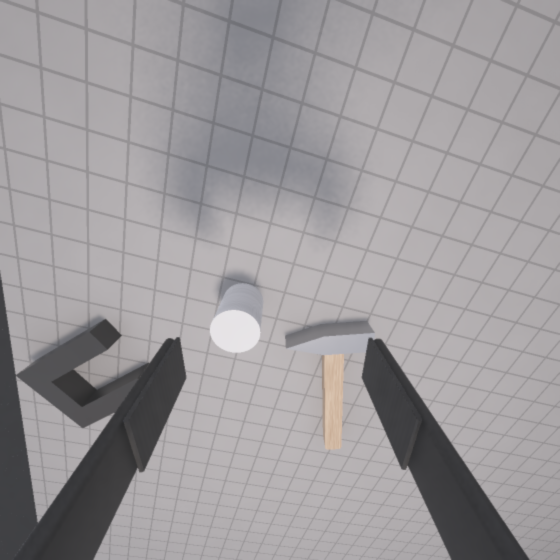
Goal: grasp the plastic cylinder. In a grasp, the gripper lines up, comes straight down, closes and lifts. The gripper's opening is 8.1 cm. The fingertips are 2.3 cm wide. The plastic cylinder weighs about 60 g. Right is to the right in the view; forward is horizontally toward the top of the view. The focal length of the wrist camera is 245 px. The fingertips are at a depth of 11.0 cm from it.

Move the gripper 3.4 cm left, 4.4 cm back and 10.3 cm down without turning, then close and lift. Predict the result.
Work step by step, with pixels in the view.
Open fingertips: [192, 321] and [282, 321]
Their height above the table: 2.8 cm
Way in: clear.
The fingers overlap it by 2.6 cm from their tips.
Width at the pads: 3.9 cm
Once gripped, the pads press on it head-on.
Weight: about 60 g
Center of mass: [239, 315], 0.6 cm horizontally from the middle of where it's gripped
The pads can hold that.
Answer: It's held firmly, and lifts cleanly.

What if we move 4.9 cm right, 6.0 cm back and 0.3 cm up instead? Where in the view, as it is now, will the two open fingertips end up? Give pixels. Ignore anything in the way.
[291, 452] and [442, 450]

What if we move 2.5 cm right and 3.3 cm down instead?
[247, 319] and [387, 319]

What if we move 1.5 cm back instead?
[188, 383] and [360, 382]

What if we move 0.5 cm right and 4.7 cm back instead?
[206, 431] and [362, 430]
